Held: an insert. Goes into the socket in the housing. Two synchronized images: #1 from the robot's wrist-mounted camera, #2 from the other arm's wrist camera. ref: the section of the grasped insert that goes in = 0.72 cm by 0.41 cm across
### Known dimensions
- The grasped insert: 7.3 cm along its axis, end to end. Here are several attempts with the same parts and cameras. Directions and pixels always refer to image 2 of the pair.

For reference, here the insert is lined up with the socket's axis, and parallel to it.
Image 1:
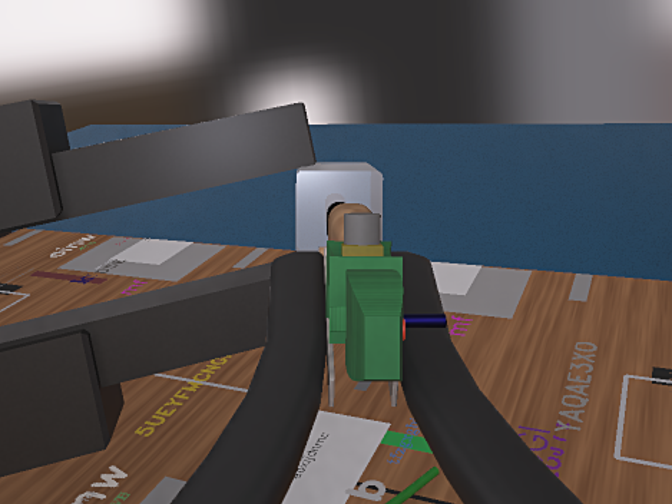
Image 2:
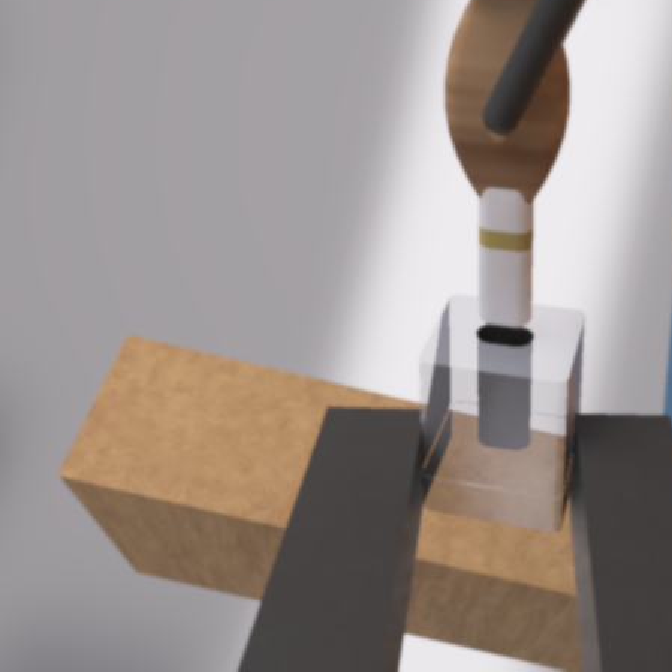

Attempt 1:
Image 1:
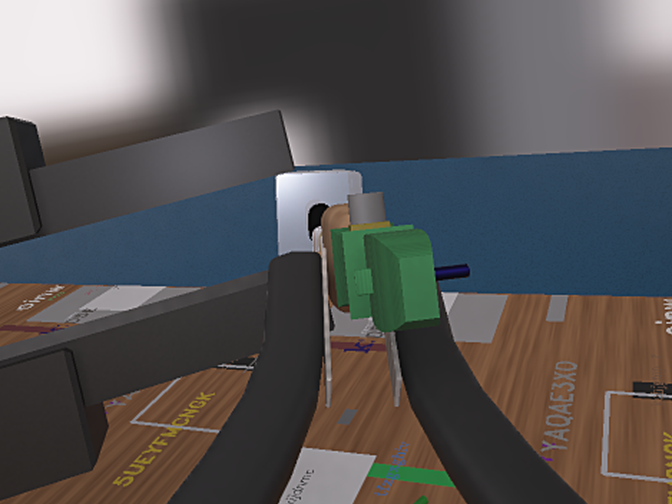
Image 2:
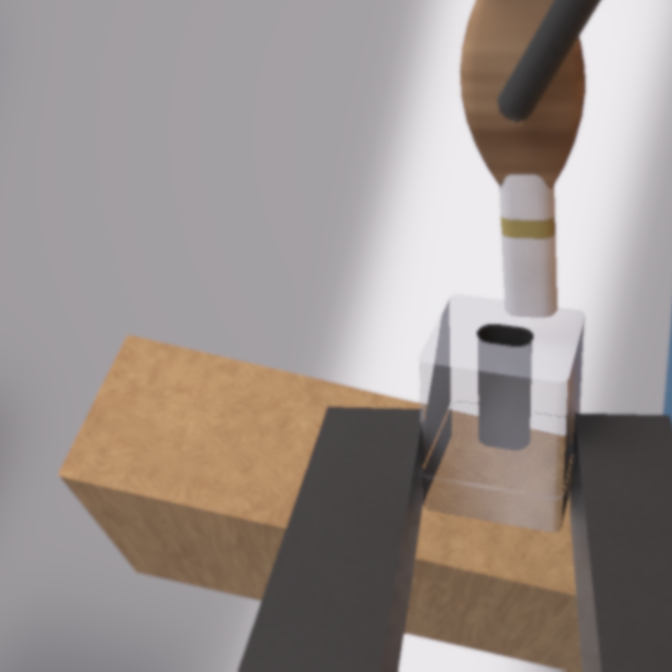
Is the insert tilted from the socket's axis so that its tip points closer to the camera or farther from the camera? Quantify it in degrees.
closer, 3.4 degrees
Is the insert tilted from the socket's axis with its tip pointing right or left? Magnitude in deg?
right, 2.9 degrees
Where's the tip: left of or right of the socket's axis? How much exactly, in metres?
right, 0.0035 m
